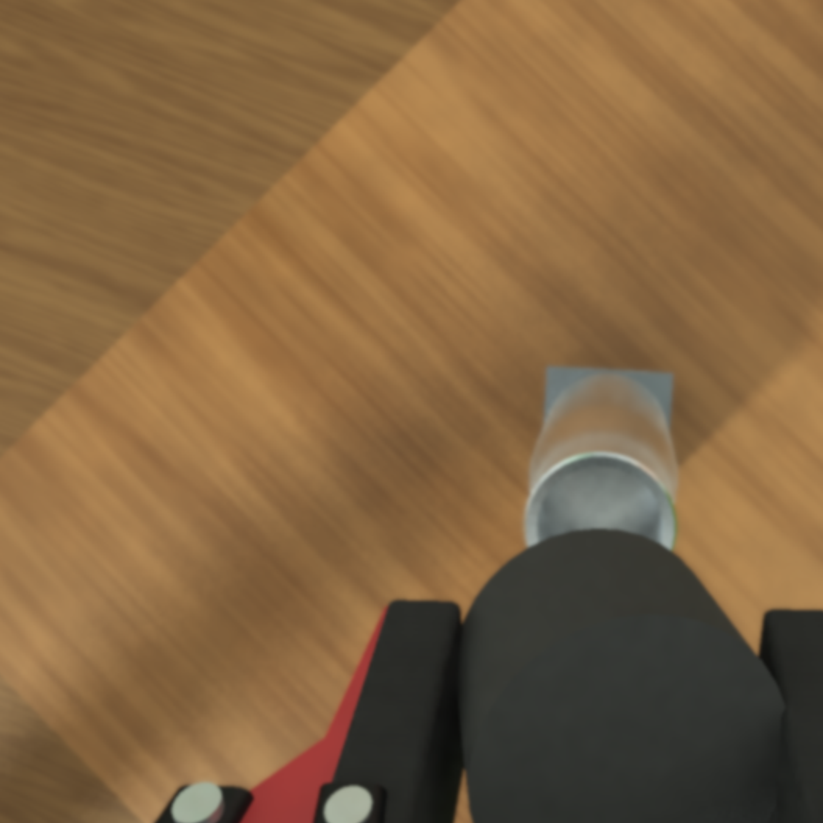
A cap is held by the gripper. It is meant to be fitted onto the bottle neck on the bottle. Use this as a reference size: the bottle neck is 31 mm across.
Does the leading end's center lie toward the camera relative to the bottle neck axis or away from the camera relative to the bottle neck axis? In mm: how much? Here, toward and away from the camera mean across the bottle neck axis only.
0.0 mm
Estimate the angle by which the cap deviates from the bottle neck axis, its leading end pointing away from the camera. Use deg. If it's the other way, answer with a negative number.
-2
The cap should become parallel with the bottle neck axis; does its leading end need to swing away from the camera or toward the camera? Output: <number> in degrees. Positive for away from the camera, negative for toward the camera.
2
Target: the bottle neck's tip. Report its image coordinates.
[599, 528]
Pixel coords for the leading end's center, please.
[588, 653]
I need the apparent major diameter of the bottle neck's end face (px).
148 px
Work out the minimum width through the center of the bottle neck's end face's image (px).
142 px
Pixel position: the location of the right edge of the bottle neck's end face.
[673, 533]
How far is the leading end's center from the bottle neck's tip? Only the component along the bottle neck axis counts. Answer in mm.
55.8 mm
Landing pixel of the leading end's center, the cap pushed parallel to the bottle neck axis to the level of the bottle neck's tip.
[598, 528]
